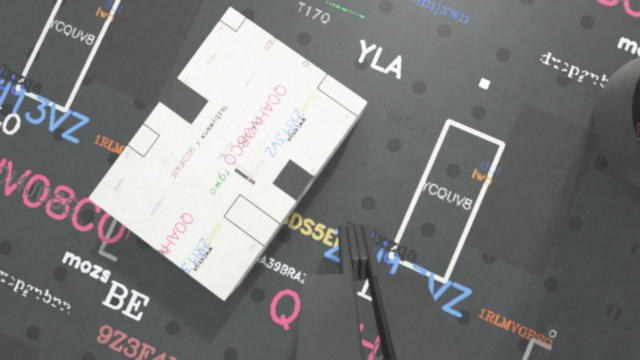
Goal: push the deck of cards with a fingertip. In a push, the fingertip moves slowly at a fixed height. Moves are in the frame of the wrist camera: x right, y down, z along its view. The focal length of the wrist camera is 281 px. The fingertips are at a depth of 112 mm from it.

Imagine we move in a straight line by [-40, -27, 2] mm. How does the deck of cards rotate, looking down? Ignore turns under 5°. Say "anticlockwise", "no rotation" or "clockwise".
no rotation

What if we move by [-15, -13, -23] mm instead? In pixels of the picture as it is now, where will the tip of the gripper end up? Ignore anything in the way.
[313, 207]
